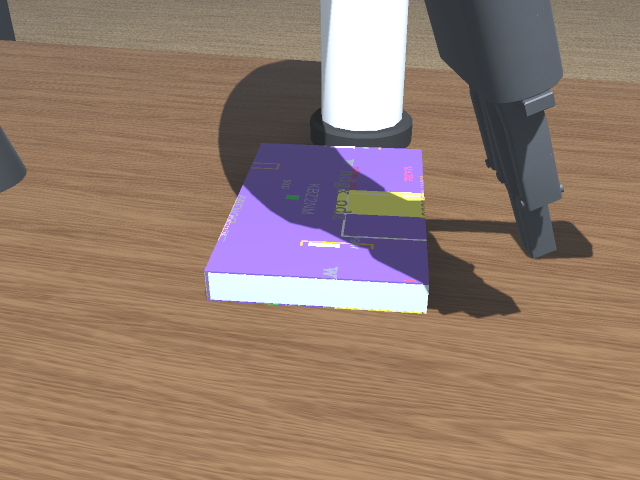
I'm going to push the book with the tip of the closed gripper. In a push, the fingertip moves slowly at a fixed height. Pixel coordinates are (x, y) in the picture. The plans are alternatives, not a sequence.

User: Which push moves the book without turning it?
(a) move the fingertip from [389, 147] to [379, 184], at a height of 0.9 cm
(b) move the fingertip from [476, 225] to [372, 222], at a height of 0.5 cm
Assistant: (b)
